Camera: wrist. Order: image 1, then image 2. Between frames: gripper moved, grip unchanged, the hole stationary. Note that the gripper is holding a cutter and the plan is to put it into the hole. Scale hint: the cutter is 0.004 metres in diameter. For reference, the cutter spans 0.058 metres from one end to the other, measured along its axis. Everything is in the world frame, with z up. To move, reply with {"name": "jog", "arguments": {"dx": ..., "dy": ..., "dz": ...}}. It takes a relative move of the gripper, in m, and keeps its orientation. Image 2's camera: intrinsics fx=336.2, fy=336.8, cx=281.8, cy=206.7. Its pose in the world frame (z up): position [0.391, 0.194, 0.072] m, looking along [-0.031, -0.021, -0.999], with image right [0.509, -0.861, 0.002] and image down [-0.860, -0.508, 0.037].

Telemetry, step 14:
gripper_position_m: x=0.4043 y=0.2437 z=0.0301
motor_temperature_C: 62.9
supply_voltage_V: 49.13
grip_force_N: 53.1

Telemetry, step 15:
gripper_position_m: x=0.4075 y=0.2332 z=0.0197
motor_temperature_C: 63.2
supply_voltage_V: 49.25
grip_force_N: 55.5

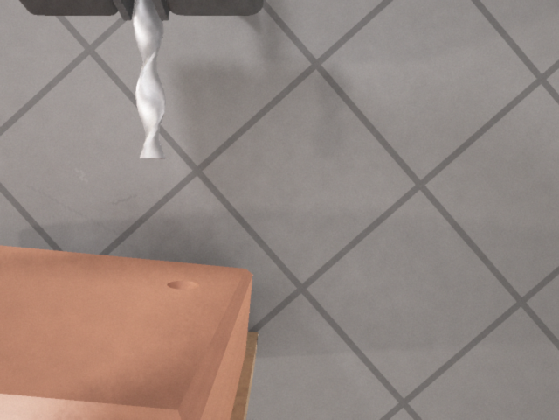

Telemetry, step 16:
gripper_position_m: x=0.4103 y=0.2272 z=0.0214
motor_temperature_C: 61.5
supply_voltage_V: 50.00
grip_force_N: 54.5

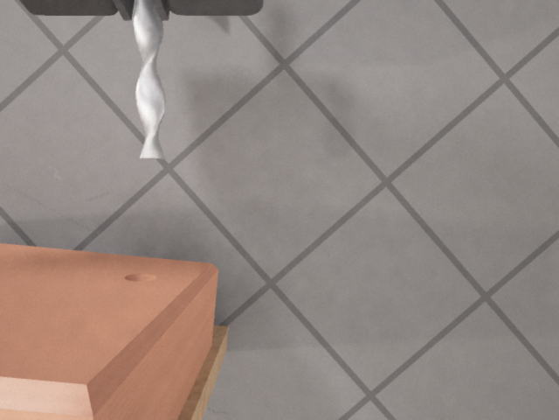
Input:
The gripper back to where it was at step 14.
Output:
{"name": "jog", "arguments": {"dx": -0.0060, "dy": 0.0165, "dz": 0.0087}}
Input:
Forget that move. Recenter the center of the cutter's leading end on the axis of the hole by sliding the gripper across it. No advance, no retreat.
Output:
{"name": "jog", "arguments": {"dx": 0.0001, "dy": -0.0001, "dz": 0.0013}}
